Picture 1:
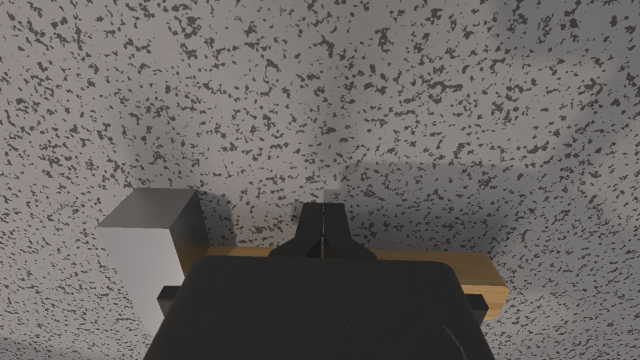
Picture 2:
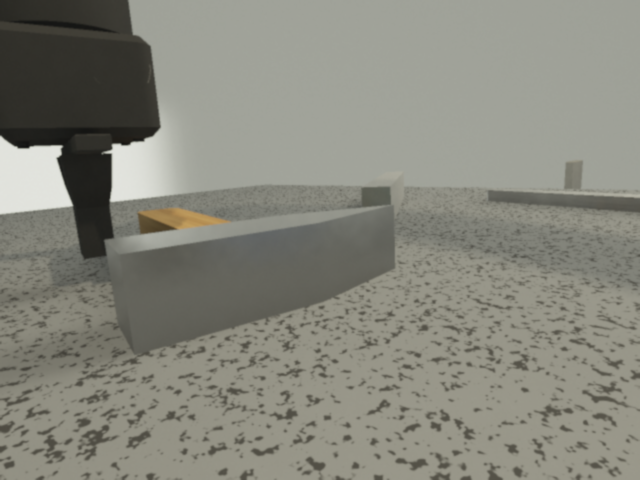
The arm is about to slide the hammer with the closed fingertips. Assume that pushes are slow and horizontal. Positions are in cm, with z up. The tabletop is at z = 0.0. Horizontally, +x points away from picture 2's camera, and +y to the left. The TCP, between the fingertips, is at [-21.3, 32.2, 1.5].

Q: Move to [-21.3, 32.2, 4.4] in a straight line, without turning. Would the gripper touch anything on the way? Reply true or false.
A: false
